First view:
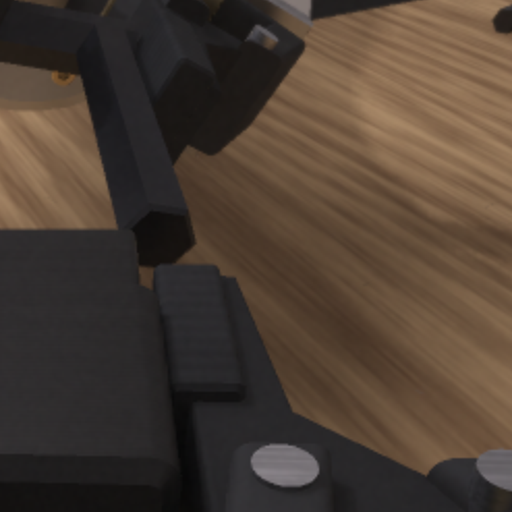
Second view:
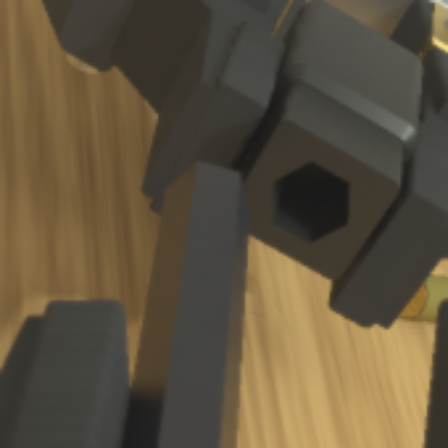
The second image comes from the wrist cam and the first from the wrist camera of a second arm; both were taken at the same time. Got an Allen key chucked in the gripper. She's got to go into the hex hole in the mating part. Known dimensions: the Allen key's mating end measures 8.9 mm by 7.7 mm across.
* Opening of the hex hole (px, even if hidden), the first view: [58, 290]
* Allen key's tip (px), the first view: [158, 240]
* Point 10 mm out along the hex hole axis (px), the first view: [59, 243]
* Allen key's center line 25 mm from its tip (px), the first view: [128, 140]
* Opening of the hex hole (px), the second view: [310, 203]
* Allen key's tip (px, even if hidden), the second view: [208, 199]
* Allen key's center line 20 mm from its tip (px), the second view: [197, 295]
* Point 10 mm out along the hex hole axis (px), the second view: [301, 244]
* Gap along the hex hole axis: 11.1 mm
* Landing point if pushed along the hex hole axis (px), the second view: [223, 155]
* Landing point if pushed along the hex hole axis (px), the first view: [165, 292]
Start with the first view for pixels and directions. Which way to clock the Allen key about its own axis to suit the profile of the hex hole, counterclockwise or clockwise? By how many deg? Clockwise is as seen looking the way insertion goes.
12° clockwise
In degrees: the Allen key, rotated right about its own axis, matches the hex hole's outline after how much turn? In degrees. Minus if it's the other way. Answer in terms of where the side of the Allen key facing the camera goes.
-12
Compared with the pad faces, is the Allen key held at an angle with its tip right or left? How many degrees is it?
0°
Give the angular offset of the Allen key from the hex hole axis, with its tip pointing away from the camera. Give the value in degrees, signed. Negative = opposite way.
3
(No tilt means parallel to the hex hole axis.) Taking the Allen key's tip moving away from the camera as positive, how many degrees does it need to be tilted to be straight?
-3°
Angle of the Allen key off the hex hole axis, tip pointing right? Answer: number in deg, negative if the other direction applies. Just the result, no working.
5
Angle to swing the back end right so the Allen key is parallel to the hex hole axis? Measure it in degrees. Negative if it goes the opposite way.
5
